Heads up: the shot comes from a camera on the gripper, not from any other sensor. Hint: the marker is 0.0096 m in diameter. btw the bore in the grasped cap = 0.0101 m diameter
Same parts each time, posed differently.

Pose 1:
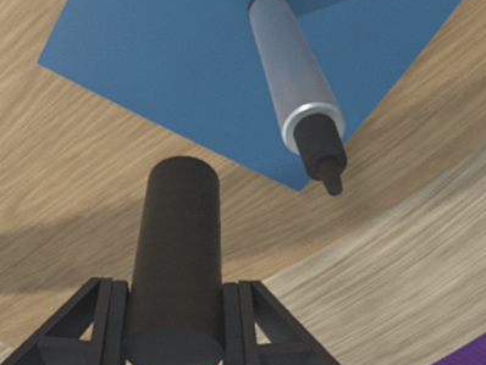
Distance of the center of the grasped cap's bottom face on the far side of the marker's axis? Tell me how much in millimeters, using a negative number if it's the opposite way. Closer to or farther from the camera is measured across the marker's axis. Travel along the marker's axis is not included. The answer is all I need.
-8.8
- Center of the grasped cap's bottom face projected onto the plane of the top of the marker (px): (183, 181)
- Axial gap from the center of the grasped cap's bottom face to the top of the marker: 0.4 mm

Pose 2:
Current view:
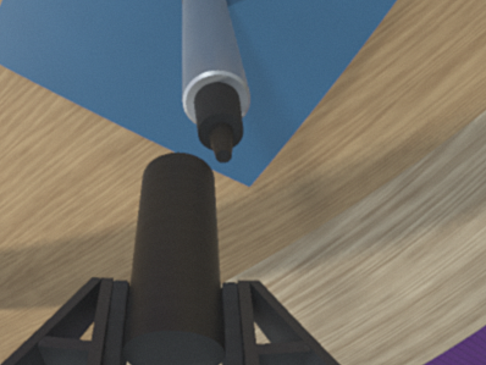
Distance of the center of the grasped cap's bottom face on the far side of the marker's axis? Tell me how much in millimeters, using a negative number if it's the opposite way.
+2.9
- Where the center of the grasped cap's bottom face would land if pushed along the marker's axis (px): (178, 172)
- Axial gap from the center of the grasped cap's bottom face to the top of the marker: 2.1 mm

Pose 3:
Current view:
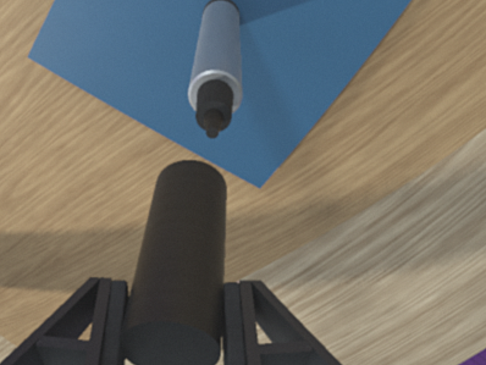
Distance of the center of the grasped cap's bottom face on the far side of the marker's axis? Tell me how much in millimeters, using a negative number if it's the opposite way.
-3.6
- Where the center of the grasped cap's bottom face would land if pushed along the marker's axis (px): (200, 117)
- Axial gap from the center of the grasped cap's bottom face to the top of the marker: 26.0 mm

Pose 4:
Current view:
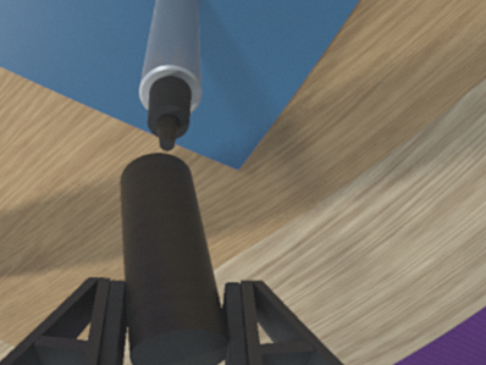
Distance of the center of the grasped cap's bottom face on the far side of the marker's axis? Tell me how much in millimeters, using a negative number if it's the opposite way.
-0.1
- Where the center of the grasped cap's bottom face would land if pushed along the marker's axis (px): (159, 144)
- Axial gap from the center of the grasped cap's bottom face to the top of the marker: 10.7 mm

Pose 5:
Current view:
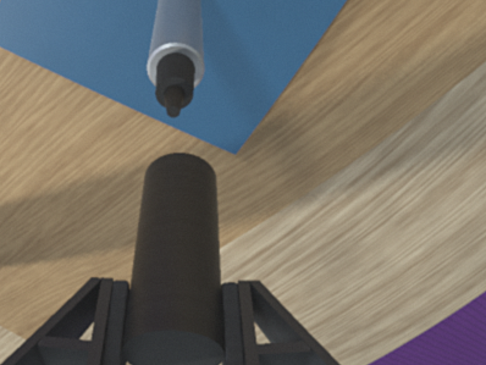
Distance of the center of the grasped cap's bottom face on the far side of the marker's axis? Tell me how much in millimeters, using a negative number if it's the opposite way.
-0.4
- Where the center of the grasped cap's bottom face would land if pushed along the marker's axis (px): (182, 110)
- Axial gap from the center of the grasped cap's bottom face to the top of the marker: 22.4 mm

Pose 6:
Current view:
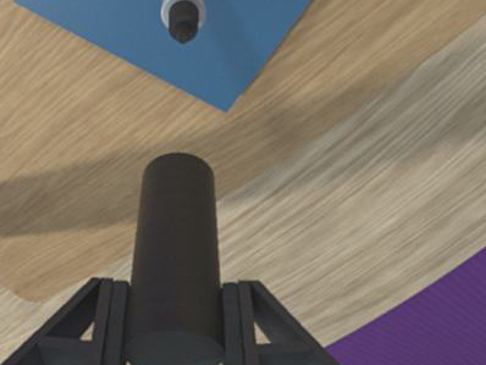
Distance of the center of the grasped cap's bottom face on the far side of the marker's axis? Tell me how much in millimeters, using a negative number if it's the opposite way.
0.0
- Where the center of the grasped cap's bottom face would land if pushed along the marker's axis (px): (183, 39)
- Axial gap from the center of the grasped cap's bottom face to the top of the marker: 58.9 mm

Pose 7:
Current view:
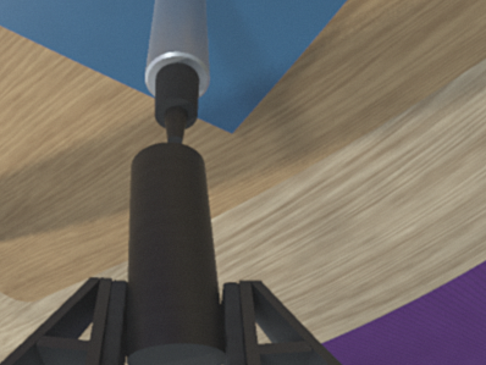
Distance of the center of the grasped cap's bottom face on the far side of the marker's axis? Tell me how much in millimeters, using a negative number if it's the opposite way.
-2.7
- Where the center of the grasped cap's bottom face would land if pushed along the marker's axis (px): (169, 130)
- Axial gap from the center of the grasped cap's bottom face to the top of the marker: 9.3 mm

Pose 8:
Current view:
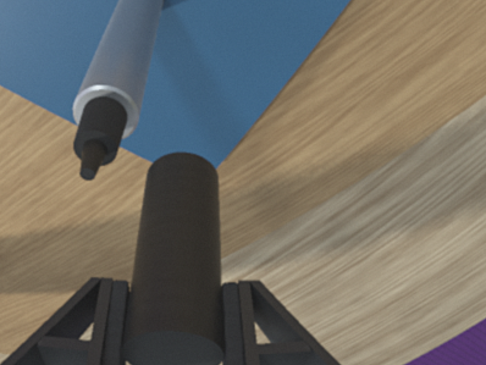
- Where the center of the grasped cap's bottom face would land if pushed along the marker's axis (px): (182, 177)
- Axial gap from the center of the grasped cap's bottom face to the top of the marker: 0.4 mm
